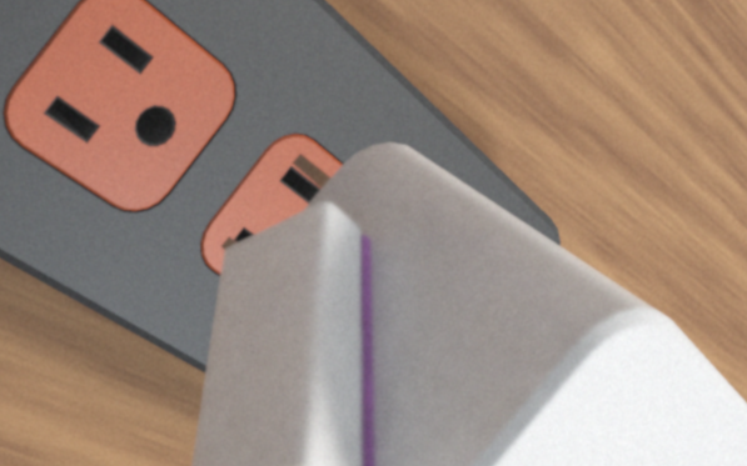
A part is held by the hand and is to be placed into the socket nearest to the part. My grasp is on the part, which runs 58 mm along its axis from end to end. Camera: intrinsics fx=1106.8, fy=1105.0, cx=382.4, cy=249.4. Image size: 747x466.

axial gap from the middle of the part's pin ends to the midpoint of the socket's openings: 43.6 mm
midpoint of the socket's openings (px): (126, 104)

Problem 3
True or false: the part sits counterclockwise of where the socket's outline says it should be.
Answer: False.

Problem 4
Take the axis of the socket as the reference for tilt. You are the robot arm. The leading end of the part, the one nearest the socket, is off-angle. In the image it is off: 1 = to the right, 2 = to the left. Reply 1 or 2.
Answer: 1

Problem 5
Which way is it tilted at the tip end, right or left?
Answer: right
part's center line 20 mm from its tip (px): (384, 308)
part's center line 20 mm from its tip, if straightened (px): (390, 306)
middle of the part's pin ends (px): (304, 235)
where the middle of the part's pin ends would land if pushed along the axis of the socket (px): (170, 124)
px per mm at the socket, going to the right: 6.7

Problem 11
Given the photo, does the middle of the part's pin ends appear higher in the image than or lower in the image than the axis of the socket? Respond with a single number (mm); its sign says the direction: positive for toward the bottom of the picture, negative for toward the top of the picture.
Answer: +4.4

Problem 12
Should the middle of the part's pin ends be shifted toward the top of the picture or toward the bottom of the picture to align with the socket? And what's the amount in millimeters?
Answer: 4.4 mm up
